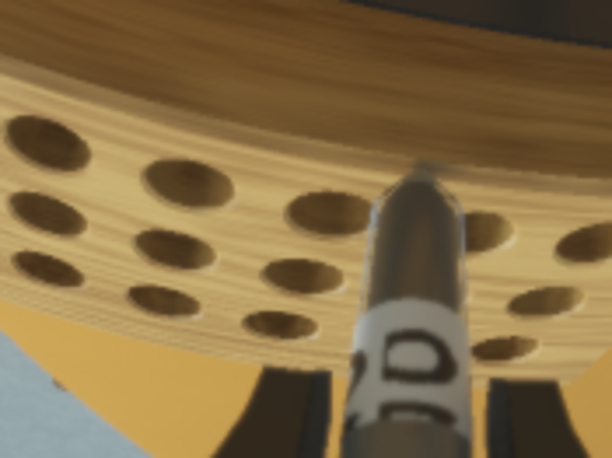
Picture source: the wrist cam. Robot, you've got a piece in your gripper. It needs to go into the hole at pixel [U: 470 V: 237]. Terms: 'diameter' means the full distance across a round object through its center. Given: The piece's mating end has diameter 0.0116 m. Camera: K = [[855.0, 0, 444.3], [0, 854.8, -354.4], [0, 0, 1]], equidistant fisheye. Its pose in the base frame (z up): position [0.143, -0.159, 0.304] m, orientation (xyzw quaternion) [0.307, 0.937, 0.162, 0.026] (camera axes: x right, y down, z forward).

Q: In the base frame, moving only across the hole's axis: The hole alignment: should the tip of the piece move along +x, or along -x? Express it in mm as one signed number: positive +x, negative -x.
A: 4.8

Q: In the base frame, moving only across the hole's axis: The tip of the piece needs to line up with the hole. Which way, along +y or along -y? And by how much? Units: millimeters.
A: 19.3 mm +y

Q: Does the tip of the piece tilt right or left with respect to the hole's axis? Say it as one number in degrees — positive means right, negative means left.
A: 2

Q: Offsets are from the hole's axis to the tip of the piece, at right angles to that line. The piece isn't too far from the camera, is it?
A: No, it isn't.

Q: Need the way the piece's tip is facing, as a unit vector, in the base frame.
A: [0.18, 0.33, -0.93]

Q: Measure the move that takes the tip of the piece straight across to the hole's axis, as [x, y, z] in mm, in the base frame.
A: [4.8, 19.3, 0.0]

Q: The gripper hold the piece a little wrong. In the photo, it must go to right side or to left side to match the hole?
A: Right side

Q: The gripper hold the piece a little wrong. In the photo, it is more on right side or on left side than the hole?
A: Left side

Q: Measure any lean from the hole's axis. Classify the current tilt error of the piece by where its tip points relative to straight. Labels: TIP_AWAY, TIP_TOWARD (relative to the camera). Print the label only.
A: TIP_AWAY

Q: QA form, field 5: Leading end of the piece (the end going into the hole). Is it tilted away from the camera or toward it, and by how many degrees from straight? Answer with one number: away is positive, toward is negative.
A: 22°

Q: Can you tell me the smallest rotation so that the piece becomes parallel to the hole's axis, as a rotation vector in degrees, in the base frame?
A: [-19, 11, 0]
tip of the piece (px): x=419, y=176
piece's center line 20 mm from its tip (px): x=415, y=262
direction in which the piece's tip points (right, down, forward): [0.00, 0.05, 1.00]
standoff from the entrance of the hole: 0.7 mm
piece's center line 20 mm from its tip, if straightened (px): x=424, y=299
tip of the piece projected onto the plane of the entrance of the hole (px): x=419, y=172
